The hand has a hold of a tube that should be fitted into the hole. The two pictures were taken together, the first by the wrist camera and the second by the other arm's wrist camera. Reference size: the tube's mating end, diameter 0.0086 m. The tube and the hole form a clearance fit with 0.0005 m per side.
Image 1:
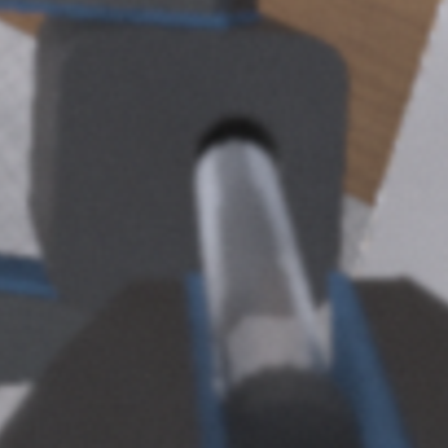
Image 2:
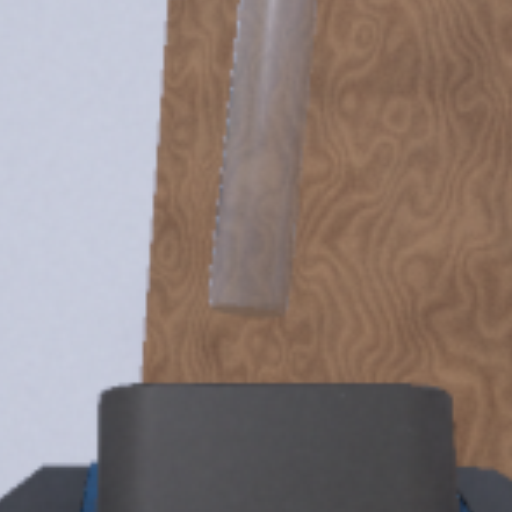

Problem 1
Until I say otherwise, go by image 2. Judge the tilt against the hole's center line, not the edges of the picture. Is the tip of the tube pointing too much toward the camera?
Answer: No

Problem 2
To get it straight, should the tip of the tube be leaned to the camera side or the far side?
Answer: Lean it 7° to the camera side.

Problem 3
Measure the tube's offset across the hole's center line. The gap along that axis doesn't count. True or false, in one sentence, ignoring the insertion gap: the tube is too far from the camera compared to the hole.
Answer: False, it is not too far from the camera.

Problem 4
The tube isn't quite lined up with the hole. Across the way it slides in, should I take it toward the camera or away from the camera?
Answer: away

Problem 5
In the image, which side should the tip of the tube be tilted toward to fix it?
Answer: Right
